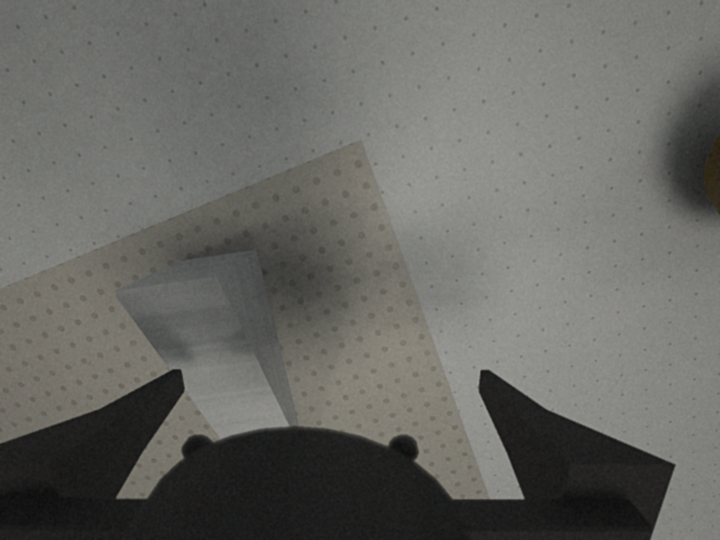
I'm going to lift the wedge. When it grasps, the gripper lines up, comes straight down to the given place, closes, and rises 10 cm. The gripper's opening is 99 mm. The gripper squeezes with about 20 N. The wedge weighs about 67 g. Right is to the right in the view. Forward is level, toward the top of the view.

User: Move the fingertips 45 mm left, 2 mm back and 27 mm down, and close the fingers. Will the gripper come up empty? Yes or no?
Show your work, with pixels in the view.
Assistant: Open fingertips: (110, 344) and (348, 344)
Their height above the table: 13 mm
Way in: clear.
The fingers overlap it by 16 mm from their tips.
Width at the pads: 35 mm
Once gripped, the pads press on it about 10° from head-on.
Weight: about 67 g
Center of mass: (229, 350), 3 mm horizontally from the middle of where it's gripped
The pads can hold that.
Answer: No

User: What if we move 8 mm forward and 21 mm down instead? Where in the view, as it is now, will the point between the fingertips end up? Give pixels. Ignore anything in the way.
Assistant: (334, 330)

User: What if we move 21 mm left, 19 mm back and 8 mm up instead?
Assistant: (266, 444)

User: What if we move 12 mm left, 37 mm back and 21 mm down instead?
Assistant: (310, 423)
